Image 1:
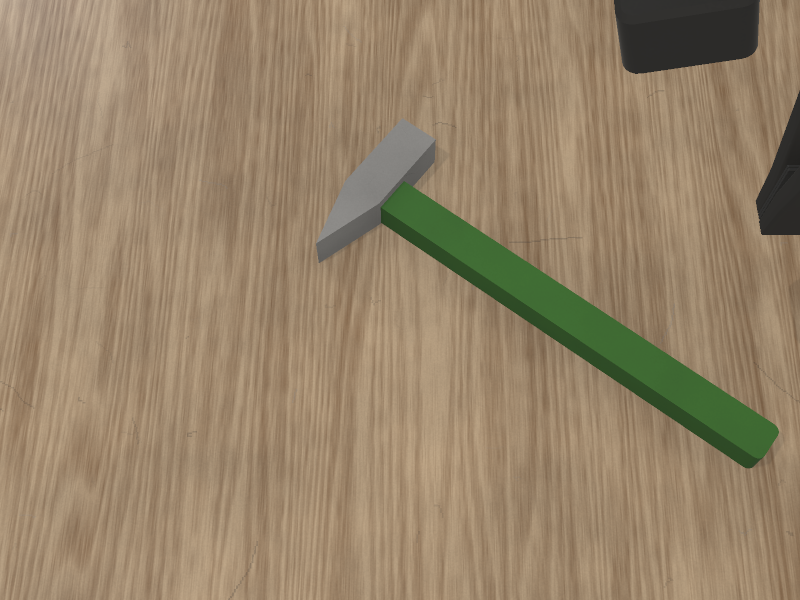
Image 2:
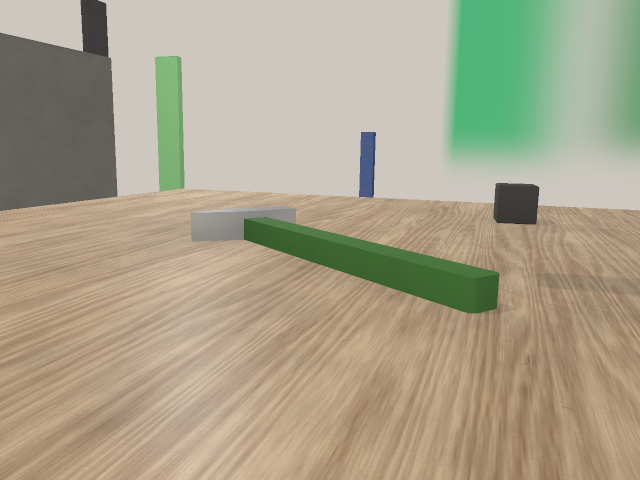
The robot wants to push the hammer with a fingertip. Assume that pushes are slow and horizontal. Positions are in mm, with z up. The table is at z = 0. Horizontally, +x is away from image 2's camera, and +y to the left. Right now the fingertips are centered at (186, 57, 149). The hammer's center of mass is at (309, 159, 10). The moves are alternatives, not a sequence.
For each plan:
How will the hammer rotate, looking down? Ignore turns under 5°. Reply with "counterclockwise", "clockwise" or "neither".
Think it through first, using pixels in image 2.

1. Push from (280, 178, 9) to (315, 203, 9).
Center of mass: (262, 226)
Path: (230, 233) to (205, 225)
Looking along the push, its line passes 33 mm left of the center of mass.
Pushing on the left turns it clockwise.
Answer: clockwise

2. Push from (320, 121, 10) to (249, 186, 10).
Center of mass: (262, 226)
Path: (313, 225) to (210, 240)
Looking along the push, its line passes 21 mm left of the center of mass.
Pushing on the left turns it clockwise.
Answer: clockwise

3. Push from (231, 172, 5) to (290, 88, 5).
Center of mass: (262, 226)
Path: (227, 253) to (359, 239)
Looking along the push, its line passes 56 mm right of the center of mass.
Pushing on the right turns it counterclockwise.
Answer: counterclockwise

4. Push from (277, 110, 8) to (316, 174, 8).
Center of mass: (262, 226)
Path: (328, 237) to (244, 228)
Looking along the push, its line passes 2 mm left of the center of mass.
The fingertip meets that side 66° from head-on, so it slides along it, and the force ends up left of the center of mass.
That turns it clockwise.
Answer: clockwise

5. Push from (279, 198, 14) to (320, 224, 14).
Center of mass: (262, 226)
Path: (200, 226) to (179, 217)
Looking along the push, its line passes 49 mm left of the center of mass.
Pushing on the left turns it clockwise.
Answer: clockwise

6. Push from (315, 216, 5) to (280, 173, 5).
Center of mass: (262, 226)
Path: (187, 230) to (238, 238)
Looking along the push, its line passes 31 mm right of the center of mass.
Pushing on the right turns it counterclockwise.
Answer: counterclockwise
